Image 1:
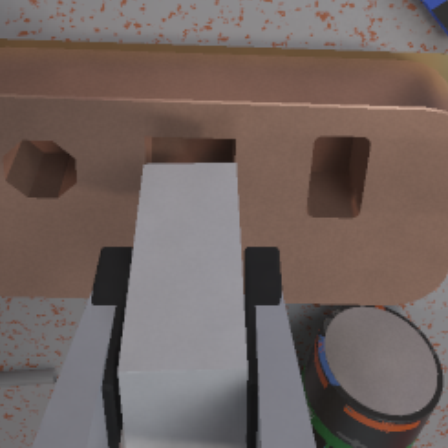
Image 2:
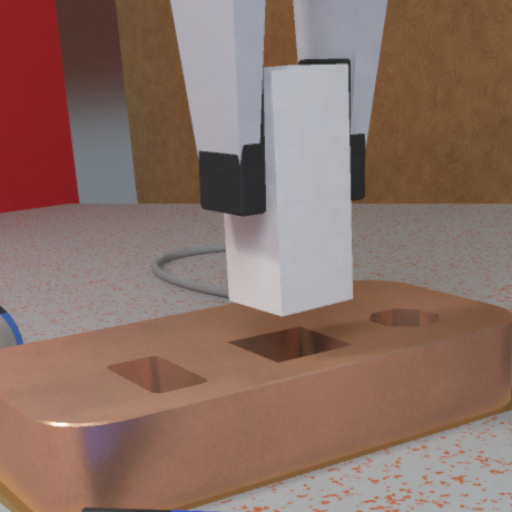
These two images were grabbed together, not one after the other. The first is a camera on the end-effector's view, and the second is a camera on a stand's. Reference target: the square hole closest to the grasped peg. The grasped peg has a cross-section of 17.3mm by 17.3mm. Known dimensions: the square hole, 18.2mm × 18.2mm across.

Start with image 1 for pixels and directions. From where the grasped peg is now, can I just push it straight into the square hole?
Not yet. Roll the grasped peg 3 degrees clockwise, as seen from its back end. Move the grasped peg 0.6 mm left and 1.7 mm farther from the camera. Then push it straight in.
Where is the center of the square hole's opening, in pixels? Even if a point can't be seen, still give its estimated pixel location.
(189, 174)
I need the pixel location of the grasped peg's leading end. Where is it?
(191, 199)
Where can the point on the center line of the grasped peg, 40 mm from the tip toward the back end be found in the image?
(185, 390)
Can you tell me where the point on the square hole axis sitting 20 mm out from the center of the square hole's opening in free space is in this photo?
(185, 246)
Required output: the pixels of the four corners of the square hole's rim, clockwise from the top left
(144, 136), (236, 139), (232, 209), (145, 207)
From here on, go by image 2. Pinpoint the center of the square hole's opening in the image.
(289, 343)
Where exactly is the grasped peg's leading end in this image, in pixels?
(290, 299)
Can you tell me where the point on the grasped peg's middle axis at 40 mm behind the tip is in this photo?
(281, 87)
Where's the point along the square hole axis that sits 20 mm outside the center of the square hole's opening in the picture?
(286, 244)
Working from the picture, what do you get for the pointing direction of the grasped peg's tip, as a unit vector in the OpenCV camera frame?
[0.06, 0.94, 0.34]
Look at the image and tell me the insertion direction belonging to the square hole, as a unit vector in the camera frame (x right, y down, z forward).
[0.04, 0.94, 0.33]
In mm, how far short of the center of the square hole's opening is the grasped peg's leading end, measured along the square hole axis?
9.5 mm
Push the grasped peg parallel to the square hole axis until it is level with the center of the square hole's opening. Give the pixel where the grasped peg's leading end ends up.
(291, 345)
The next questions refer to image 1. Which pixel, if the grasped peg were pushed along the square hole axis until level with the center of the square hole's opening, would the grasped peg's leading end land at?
(193, 167)
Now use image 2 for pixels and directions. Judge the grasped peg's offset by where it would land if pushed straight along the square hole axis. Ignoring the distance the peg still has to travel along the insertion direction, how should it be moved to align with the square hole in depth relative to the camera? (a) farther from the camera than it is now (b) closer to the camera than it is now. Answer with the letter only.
a
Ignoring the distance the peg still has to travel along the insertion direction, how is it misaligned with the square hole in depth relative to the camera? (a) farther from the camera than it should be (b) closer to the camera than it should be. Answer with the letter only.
b
